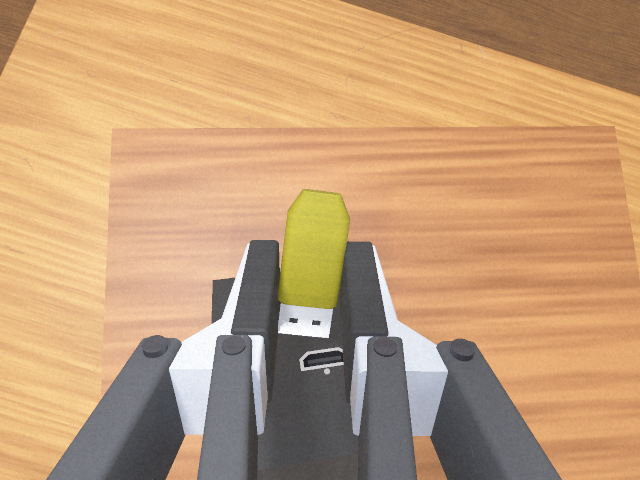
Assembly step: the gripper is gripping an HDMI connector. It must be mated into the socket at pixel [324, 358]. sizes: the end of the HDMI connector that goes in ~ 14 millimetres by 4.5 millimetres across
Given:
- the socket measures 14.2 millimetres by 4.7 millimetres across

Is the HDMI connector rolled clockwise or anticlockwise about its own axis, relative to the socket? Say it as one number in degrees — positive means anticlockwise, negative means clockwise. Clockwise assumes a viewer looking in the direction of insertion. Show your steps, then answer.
Across its tip, its midline runs from (277, 329) to (327, 334)
Matched to the socket, that would run from (277, 331) to (327, 333)
So it's rolled about 7° clockwise
Final answer: -7
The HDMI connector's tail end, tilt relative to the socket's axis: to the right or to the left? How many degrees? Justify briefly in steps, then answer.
Tip at (302, 332)
30 mm back along its center line: (317, 226)
If it were straight, that would be at (296, 253)
The difference has a component of 21.9 px to the right
At about 4.08 px/mm, that's 21.9 / 4.08 = 5.4 mm
Its tail end leans asin(5.4 / 30) = 10° that way, so its tip points to the left
Final answer: right, 10°
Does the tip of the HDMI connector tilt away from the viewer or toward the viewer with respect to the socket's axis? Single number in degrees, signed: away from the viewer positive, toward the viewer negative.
-27
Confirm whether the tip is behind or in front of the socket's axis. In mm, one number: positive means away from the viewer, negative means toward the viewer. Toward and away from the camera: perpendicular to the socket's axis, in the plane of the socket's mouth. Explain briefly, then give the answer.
Tip at (302, 332), socket at (324, 358)
Gap along the axis ≈ 27.7 mm
Pushed straight in, it lands at (307, 385)
Its miss has a component of 26.4 px toward the viewer
Scale that way ≈ 2.73 px/mm
Offset = 26.4 / 2.73 = 9.7 mm
Final answer: -9.7
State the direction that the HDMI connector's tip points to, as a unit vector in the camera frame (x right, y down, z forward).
[-0.13, 0.96, 0.24]
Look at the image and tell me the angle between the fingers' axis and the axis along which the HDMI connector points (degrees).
109°
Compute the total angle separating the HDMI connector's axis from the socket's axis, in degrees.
29°
